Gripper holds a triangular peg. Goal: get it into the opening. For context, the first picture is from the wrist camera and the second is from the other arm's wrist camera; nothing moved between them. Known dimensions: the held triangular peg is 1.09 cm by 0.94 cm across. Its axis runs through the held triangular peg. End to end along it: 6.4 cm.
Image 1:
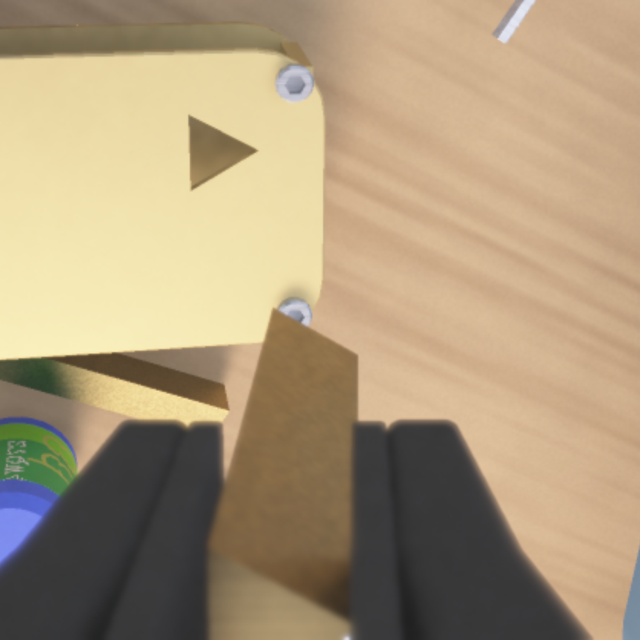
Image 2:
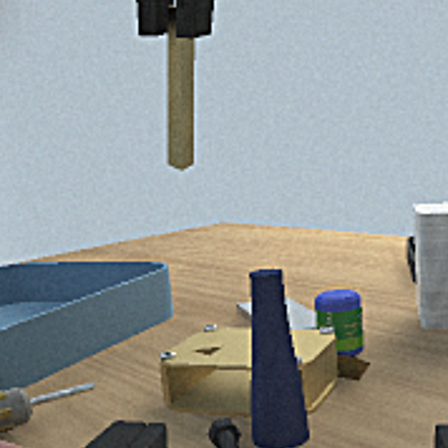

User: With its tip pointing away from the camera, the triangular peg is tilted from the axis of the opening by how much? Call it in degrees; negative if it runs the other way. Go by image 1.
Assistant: +13.8
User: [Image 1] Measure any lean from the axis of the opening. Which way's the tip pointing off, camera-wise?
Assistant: Away from the camera.
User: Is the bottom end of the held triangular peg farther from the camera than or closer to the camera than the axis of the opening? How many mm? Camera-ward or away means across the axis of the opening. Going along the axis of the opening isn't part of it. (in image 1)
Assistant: 0 mm
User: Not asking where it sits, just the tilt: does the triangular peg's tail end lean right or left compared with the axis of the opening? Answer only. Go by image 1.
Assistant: left
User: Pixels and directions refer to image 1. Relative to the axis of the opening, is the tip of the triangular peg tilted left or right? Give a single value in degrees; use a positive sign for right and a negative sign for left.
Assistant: +7.3
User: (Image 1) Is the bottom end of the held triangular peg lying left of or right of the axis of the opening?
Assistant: right
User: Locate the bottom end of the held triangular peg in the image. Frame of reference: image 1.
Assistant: [301, 354]
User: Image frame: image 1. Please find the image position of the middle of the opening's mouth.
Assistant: [212, 152]
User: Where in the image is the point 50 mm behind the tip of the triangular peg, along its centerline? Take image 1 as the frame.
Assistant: [273, 536]
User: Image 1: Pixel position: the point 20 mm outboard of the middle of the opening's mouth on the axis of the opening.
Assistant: [224, 192]
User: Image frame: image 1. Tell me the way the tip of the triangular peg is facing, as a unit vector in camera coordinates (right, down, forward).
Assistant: [0.00, -0.17, 0.99]
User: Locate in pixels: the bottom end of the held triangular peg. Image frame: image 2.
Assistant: [181, 166]
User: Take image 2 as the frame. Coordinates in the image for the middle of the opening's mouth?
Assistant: [208, 350]
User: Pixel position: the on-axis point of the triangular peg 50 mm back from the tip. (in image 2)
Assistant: [181, 44]
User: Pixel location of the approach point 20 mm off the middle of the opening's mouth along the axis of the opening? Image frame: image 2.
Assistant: [203, 305]
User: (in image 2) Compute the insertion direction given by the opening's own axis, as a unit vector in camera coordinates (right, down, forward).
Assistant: [0.06, 0.97, 0.25]
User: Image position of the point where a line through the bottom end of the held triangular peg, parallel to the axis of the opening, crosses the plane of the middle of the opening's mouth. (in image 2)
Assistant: [200, 351]
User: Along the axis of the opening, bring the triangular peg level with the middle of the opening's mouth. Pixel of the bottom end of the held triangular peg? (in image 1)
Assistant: [232, 144]
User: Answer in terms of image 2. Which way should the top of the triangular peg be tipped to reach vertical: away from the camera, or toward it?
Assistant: away
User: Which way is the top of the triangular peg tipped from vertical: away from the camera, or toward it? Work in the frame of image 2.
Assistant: toward
